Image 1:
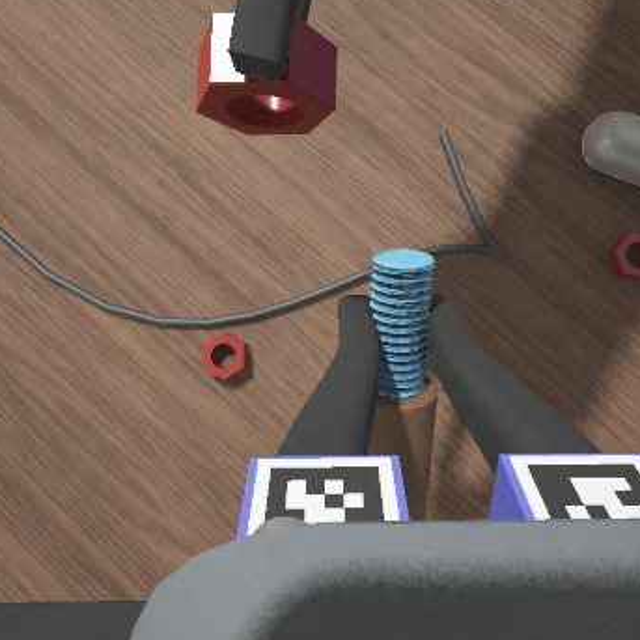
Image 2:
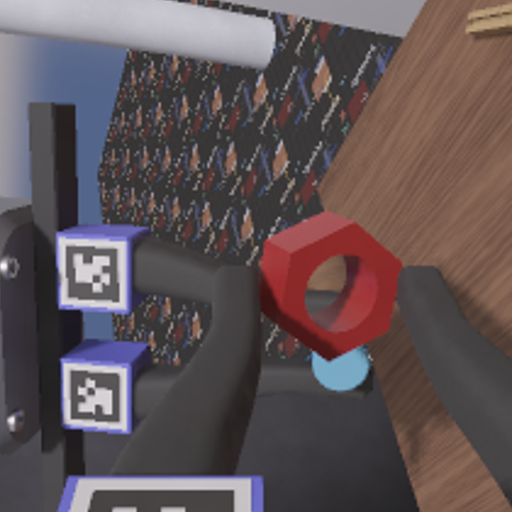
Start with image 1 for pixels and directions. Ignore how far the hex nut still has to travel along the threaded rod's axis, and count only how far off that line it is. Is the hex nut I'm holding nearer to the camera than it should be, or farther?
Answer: It's nearer than it should be.
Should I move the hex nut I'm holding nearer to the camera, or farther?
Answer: I should move it farther.
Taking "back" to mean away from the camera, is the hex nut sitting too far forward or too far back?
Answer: too far forward
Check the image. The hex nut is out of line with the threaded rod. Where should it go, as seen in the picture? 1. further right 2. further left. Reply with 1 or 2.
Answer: 1
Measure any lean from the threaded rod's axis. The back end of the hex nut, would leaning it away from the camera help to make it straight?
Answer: No
